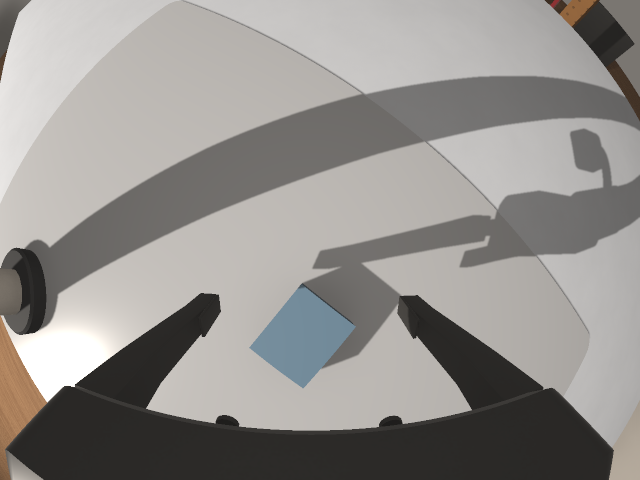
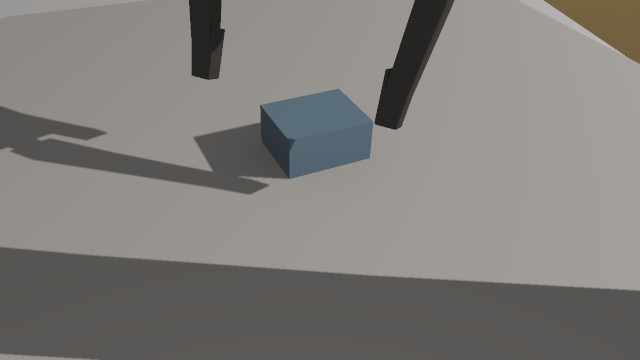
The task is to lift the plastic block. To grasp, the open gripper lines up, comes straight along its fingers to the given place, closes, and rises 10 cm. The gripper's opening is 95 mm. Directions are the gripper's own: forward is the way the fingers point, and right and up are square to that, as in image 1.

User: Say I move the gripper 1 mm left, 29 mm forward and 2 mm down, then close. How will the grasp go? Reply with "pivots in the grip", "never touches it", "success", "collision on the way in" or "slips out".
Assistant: slips out

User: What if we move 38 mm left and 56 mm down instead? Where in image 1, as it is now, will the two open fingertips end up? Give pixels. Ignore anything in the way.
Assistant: (179, 374) and (325, 386)
